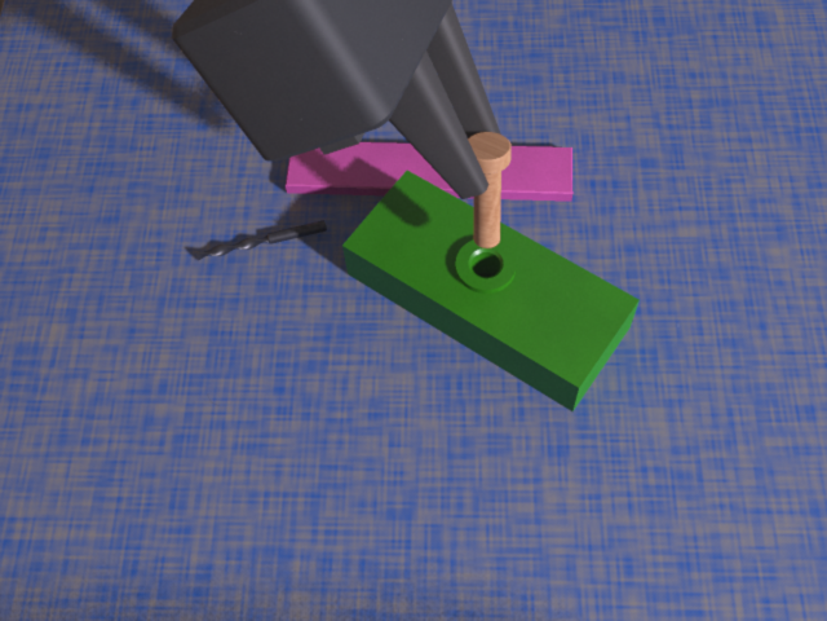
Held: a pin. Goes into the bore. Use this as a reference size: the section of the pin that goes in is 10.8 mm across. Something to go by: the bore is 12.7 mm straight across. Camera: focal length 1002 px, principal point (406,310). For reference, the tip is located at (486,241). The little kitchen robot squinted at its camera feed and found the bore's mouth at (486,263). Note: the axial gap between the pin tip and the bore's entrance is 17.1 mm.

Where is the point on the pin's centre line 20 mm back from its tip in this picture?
(487,205)
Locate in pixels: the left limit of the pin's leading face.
(477,241)
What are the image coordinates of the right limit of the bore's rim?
(500,264)
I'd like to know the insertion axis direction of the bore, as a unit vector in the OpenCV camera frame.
[0.05, 0.47, 0.88]
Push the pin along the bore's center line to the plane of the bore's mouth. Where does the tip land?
(485,262)
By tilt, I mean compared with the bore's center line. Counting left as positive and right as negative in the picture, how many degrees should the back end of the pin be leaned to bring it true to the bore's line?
-2°
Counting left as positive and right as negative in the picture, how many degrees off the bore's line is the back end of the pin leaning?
2°
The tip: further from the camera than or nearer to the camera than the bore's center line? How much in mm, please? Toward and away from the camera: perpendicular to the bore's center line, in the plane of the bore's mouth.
0.4 mm further
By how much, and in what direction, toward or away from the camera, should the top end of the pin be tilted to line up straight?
15° toward the camera
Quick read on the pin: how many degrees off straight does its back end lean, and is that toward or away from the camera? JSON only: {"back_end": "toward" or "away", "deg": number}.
{"back_end": "away", "deg": 15}
